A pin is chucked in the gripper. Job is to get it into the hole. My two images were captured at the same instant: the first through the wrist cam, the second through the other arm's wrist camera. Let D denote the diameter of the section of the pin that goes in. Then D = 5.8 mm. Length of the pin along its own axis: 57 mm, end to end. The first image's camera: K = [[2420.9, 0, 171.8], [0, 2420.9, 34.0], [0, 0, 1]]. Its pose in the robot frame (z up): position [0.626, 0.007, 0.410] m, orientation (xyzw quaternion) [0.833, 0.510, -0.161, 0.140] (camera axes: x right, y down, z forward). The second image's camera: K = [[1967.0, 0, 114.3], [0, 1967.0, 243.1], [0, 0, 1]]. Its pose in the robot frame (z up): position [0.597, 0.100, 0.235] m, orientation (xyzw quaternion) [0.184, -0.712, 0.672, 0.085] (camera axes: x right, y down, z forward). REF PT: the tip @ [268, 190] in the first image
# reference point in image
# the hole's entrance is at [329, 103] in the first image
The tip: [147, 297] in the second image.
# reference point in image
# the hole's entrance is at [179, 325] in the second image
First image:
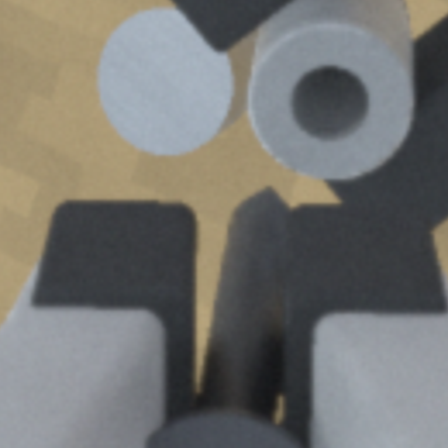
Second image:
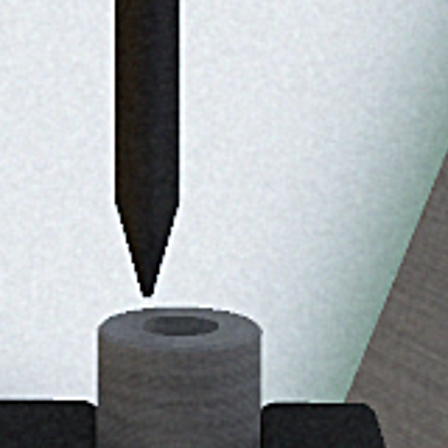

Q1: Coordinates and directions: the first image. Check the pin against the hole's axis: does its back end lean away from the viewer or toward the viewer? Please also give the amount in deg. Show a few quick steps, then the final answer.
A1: Tip at [268, 190]
30 mm back along its center line: [247, 332]
If it were straight, that would be at [249, 329]
The difference has a component of 3.0 px away from the viewer
At about 12.32 px/mm, that's 3.0 / 12.32 = 0.2 mm
Its back end leans asin(0.2 / 30) = 0° that way
Answer: 0°

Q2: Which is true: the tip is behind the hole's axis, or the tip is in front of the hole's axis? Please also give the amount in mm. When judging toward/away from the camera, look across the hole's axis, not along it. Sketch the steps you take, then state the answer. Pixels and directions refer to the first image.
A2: The first image: tip at [268, 190], hole at [329, 103]
The second image: tip at [147, 297], hole at [179, 325]
Let g be the gap along the axis, d the offset away from the first image's camera, and s the offset to the right in the first image
s ≈ -4.4 mm
In the first image it looks 7.9 mm out along the axis: 0.31 g + 0.95 d + 0.03 s = 7.9
In the second image it looks 2.5 mm out along the axis: 0.97 g + 0.18 d - 0.18 s = 2.5
Solving: g = 0.2 mm, d = 8.4 mm
Answer: Behind, 8.4 mm

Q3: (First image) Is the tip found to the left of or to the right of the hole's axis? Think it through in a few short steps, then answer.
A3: Tip at [268, 190], hole at [329, 103]
Gap along the axis ≈ 0.2 mm
Pushed straight in, it lands at [269, 189]
Its miss has a component of 51.2 px to the left
Scale that way ≈ 11.63 px/mm
Offset = 51.2 / 11.63 = 4.4 mm
Answer: Left
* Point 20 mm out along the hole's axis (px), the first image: [323, 184]
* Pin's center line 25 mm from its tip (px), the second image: [147, 19]
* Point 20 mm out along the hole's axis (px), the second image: [181, 93]
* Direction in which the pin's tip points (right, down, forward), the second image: [0.00, 0.98, 0.21]
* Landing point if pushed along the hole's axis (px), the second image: [147, 299]
